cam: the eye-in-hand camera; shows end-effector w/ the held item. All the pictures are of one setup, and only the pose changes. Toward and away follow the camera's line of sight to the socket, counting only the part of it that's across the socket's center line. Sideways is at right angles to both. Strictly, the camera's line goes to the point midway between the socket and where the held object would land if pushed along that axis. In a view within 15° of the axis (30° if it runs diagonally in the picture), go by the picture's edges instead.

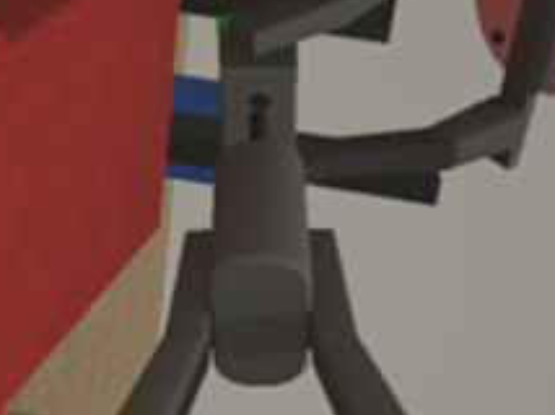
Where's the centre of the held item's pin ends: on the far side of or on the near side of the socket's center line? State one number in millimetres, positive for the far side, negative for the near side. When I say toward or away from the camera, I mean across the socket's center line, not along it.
0
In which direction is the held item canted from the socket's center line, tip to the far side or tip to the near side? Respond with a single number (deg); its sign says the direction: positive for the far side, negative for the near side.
0.0
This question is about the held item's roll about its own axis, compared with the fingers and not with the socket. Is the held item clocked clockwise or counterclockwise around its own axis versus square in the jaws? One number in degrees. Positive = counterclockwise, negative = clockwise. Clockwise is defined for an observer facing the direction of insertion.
0.0
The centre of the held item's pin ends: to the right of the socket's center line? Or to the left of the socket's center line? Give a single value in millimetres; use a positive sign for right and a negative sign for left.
0
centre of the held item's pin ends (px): (259, 153)
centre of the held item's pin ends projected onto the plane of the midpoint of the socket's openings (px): (258, 138)
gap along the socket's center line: 6 mm

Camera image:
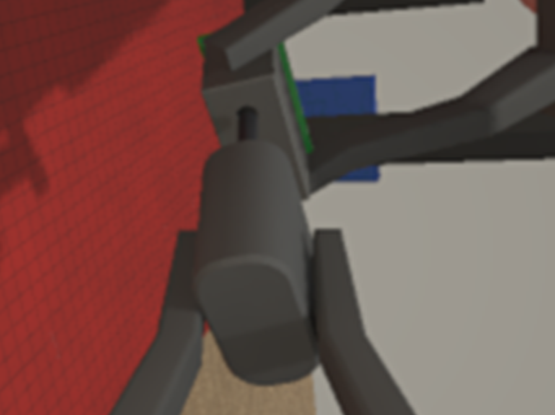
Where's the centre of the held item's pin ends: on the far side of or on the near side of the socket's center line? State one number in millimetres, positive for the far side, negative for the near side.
0
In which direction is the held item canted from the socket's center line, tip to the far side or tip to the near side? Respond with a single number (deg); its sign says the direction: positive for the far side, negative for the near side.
+0.1
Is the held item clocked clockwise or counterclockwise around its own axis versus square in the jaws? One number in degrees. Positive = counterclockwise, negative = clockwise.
+14.4
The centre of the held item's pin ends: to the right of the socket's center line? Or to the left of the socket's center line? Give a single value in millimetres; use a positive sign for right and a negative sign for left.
0
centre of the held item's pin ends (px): (259, 153)
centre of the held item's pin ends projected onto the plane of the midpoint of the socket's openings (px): (259, 150)
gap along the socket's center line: 1 mm

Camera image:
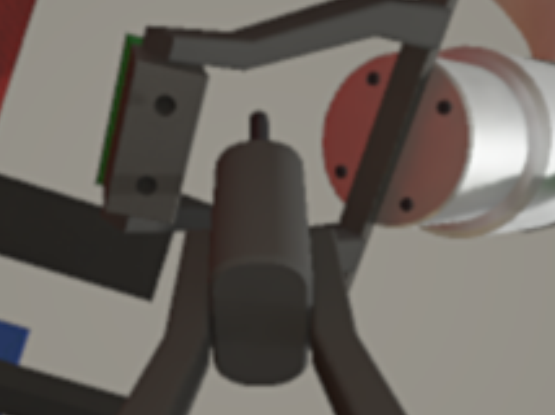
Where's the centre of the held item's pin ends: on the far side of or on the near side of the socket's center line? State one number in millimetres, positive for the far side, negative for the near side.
+10
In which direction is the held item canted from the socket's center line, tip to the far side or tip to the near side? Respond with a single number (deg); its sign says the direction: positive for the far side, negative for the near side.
-13.2
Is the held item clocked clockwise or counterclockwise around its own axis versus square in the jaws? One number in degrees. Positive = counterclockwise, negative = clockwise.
0.0
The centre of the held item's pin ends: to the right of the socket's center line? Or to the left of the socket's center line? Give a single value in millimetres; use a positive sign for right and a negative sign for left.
+21
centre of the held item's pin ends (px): (259, 153)
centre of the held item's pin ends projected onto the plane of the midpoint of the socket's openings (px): (255, 148)
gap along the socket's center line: 4 mm

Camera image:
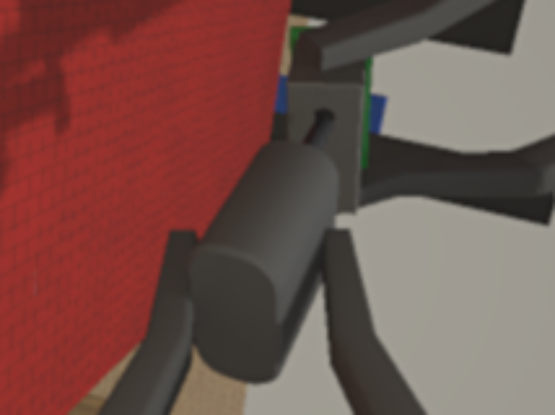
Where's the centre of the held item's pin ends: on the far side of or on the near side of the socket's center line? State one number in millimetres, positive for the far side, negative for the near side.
0
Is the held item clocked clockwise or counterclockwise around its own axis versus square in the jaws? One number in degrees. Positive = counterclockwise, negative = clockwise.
-0.1
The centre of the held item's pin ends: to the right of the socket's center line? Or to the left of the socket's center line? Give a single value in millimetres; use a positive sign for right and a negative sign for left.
0
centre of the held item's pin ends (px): (322, 159)
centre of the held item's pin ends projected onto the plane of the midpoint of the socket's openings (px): (323, 154)
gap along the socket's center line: 2 mm

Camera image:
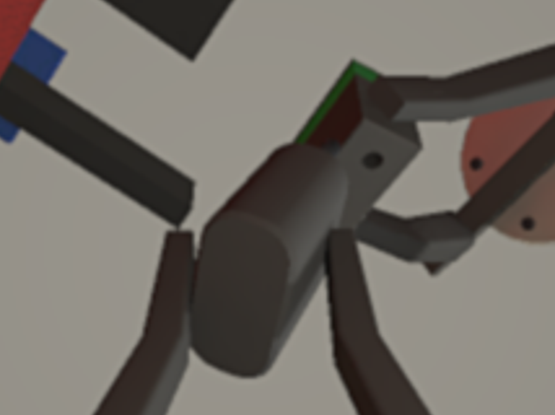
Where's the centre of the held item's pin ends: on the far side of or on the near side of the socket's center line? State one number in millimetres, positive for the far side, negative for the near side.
-4
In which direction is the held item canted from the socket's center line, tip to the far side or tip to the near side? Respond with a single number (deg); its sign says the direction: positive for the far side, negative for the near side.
+16.8
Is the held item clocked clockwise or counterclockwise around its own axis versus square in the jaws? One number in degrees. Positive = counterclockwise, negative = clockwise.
-11.0
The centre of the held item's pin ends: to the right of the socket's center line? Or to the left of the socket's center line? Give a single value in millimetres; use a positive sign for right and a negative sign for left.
-6
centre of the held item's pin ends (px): (322, 184)
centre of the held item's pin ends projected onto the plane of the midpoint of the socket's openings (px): (321, 177)
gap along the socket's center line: 2 mm

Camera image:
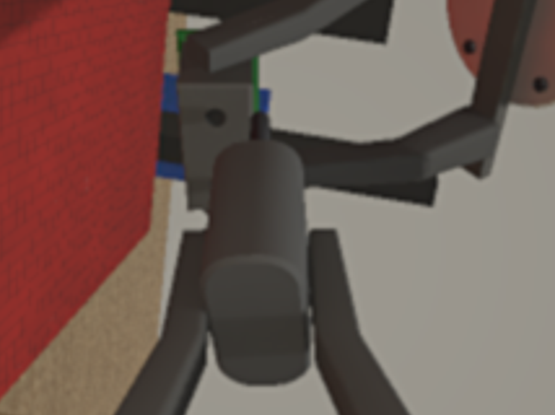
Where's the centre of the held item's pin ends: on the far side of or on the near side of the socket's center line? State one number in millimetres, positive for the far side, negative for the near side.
-2
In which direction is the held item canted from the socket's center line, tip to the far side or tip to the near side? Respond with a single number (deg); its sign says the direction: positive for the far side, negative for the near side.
0.0
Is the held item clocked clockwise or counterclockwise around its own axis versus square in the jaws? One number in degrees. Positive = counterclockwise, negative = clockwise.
+5.4
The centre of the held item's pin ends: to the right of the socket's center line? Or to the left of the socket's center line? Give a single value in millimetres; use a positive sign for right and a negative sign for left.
+11
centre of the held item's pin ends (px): (264, 153)
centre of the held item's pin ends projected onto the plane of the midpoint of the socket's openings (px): (264, 145)
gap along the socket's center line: 3 mm

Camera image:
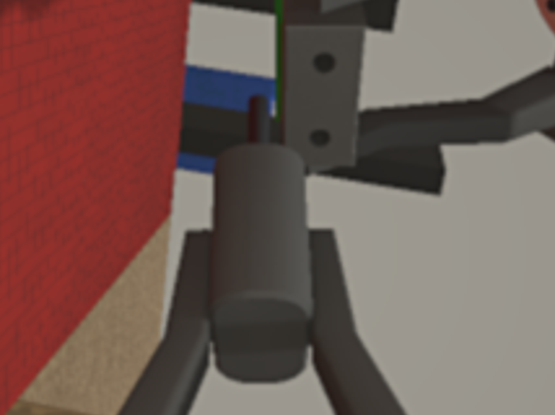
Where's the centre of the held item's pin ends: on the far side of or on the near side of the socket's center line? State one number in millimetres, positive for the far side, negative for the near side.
+5
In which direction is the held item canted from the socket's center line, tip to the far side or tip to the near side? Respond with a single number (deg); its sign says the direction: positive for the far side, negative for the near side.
-11.7
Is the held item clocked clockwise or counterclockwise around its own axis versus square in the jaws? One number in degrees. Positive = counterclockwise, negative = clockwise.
0.0
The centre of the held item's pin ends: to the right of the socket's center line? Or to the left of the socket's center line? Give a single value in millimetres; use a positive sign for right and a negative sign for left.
-14
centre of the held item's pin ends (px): (258, 131)
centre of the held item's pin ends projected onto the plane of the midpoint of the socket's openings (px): (258, 125)
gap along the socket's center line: 2 mm
